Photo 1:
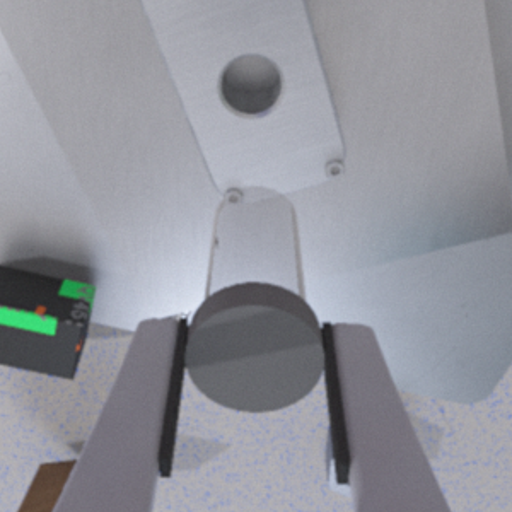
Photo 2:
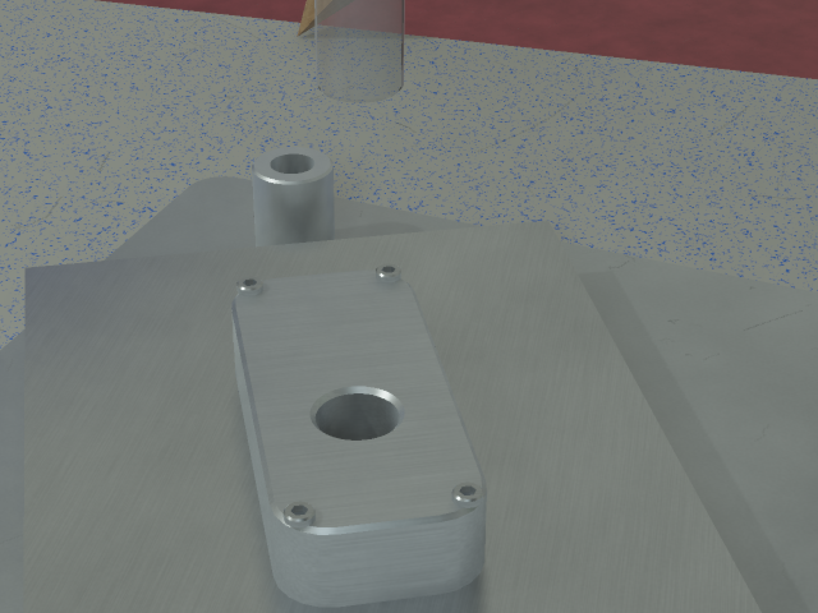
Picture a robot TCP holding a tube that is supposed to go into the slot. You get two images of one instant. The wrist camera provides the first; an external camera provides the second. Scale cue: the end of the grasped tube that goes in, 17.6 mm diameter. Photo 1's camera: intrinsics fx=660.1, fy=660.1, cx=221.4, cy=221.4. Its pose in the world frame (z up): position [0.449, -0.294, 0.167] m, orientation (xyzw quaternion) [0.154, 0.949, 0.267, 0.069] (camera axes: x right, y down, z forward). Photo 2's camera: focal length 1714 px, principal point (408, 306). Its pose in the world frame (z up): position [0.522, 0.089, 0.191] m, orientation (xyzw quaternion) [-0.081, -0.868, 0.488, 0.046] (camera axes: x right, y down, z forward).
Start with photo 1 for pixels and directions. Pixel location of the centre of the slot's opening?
(251, 87)
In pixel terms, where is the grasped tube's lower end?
(255, 221)
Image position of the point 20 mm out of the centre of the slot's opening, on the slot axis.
(250, 112)
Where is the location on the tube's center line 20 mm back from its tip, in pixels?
(255, 274)
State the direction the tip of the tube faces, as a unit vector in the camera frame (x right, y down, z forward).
[0.05, -0.49, 0.87]
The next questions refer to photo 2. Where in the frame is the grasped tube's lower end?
(360, 88)
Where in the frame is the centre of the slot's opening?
(357, 412)
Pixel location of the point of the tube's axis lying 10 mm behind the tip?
(359, 40)
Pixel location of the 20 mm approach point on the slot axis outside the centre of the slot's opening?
(355, 337)
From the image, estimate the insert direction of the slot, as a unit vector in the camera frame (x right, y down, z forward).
[0.00, 0.85, 0.52]
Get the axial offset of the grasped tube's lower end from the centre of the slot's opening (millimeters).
79.5
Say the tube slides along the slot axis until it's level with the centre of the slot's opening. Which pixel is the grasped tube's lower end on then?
(365, 413)
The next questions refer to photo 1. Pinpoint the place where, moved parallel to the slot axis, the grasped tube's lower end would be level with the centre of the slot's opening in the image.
(256, 86)
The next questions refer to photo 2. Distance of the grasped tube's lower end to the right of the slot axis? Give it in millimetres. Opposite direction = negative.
1.8
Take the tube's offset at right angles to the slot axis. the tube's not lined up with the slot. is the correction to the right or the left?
to the left
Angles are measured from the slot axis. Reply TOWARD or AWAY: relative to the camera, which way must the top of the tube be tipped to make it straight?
TOWARD
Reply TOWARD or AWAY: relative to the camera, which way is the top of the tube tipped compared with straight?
AWAY
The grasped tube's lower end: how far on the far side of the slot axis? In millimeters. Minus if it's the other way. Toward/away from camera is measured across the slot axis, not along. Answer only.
-0.2
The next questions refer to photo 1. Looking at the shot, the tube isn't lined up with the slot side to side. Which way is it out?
Right
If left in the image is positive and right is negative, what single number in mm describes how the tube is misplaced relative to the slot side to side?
-1.8 mm
